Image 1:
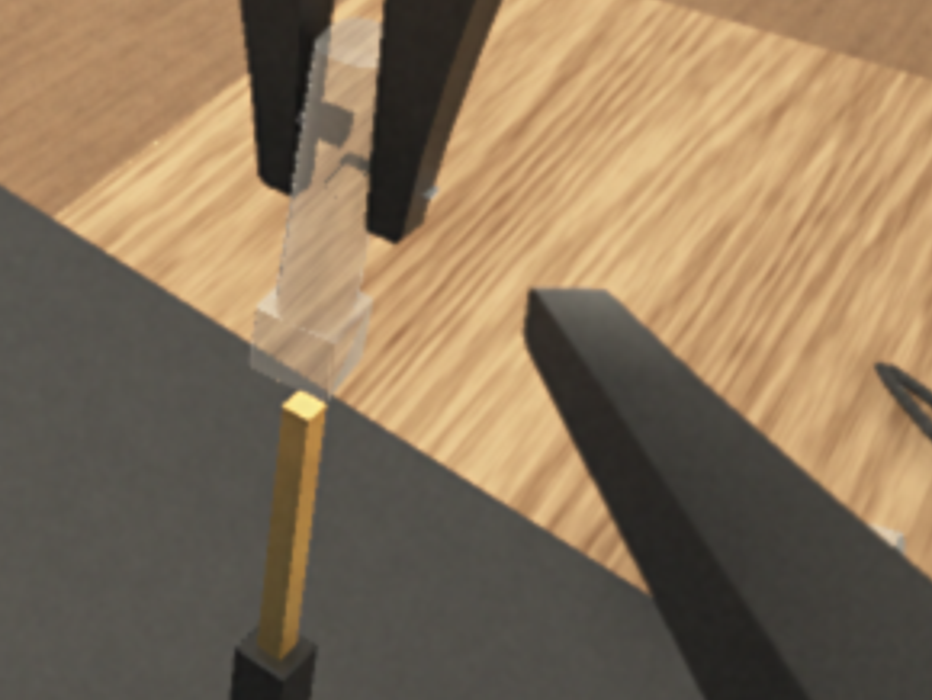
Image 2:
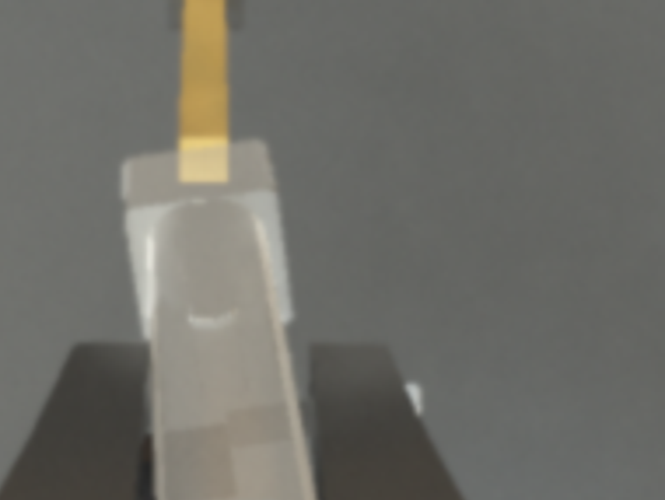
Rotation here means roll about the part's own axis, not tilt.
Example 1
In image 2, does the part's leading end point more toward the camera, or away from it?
Away
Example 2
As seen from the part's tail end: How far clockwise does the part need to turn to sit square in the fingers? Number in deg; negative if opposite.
7.3
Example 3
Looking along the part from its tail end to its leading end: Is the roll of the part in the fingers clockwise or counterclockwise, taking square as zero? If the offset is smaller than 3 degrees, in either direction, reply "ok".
Counterclockwise
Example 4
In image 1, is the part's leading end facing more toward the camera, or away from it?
Away
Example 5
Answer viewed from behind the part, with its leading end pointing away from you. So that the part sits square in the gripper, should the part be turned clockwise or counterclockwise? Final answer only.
Clockwise
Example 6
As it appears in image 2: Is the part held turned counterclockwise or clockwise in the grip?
Counterclockwise
